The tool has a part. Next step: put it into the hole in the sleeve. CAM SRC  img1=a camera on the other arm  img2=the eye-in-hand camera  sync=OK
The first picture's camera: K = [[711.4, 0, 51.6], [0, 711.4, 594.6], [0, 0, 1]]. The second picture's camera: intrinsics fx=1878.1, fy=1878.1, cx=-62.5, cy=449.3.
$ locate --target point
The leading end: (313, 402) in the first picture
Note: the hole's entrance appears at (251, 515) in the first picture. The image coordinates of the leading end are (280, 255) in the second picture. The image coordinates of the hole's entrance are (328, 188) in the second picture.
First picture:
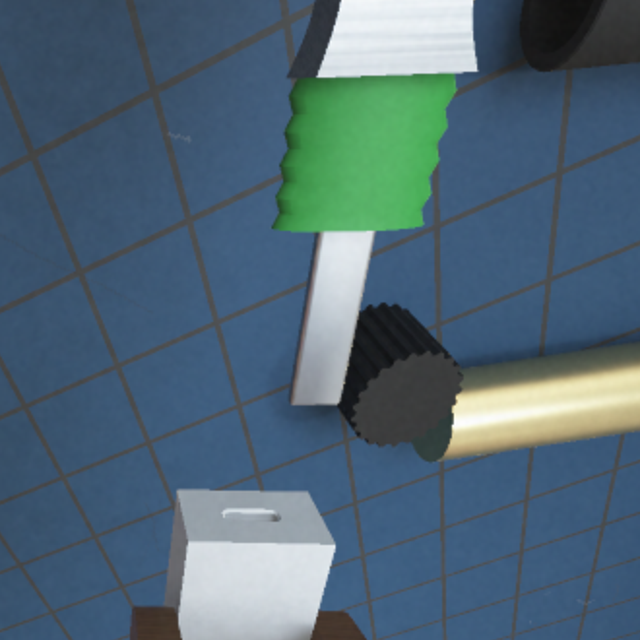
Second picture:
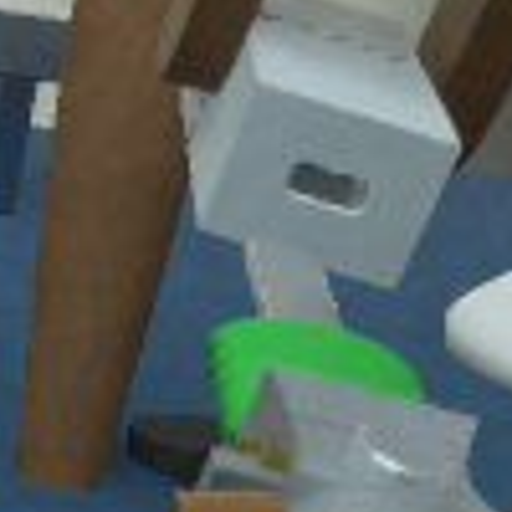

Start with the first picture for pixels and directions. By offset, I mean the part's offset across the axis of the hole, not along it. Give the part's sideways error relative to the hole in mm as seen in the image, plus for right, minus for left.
+4 mm

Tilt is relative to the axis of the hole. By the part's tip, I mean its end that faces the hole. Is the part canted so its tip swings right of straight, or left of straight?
Right

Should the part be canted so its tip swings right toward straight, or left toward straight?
Left

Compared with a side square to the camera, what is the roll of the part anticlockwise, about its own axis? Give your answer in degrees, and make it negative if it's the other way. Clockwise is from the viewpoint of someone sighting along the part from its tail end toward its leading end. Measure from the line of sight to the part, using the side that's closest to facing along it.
+19.2

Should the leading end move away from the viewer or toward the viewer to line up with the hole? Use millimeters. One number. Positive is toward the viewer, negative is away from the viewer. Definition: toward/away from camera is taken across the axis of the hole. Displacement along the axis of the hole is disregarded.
+2
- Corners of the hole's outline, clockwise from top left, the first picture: (223, 509), (275, 510), (280, 521), (226, 519)
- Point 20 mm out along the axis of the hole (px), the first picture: (287, 319)
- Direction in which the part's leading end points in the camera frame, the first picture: [0.03, 0.81, 0.58]
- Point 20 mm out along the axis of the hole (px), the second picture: (366, 315)
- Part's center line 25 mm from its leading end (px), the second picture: (339, 456)
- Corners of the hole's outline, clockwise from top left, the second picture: (296, 162), (372, 186), (359, 214), (284, 190)
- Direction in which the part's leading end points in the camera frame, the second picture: [0.04, -0.50, 0.86]
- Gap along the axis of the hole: 12 mm
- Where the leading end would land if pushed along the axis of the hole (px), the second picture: (264, 184)
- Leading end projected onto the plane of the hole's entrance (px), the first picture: (289, 511)

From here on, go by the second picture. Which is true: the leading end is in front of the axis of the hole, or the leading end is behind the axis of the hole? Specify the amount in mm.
In front, 2 mm
